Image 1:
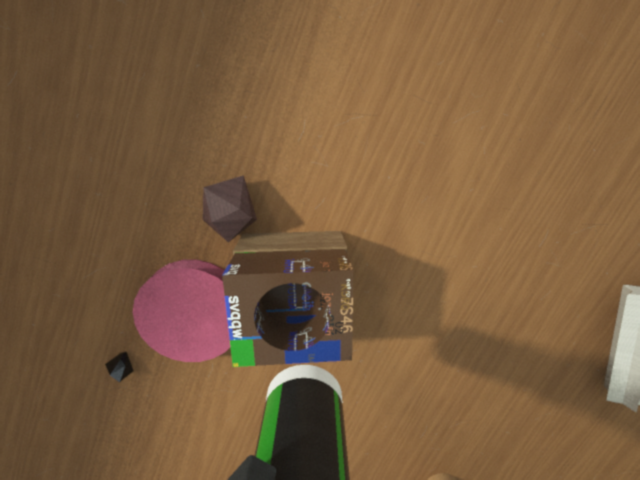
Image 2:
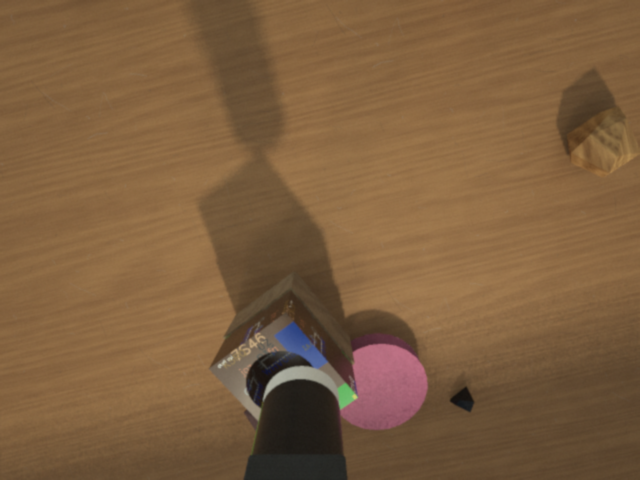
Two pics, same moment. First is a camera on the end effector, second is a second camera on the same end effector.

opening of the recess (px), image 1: (292, 318)
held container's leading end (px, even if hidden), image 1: (304, 393)
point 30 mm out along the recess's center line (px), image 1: (290, 354)
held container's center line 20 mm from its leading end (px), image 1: (302, 430)
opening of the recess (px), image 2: (282, 383)
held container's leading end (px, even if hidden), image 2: (301, 395)
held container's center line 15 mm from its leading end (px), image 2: (300, 421)
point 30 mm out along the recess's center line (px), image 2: (275, 424)
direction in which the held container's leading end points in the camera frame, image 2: [-0.03, -0.28, 0.96]
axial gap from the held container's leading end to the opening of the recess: 32 mm
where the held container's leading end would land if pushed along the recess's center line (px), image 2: (304, 356)
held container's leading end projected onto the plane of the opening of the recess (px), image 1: (304, 350)

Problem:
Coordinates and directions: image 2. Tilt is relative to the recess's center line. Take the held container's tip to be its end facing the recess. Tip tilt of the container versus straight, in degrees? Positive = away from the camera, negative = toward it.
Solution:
-3°

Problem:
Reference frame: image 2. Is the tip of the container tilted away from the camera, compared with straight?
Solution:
No

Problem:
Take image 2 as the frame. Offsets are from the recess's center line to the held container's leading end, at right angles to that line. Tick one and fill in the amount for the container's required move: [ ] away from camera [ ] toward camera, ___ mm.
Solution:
Away from camera, 17 mm

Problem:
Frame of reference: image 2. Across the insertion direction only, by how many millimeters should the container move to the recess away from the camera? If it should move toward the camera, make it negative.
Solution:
+17 mm

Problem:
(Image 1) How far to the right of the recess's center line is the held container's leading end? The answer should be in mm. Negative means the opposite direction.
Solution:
+6

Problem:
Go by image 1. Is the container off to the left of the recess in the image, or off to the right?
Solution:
It's off to the right.
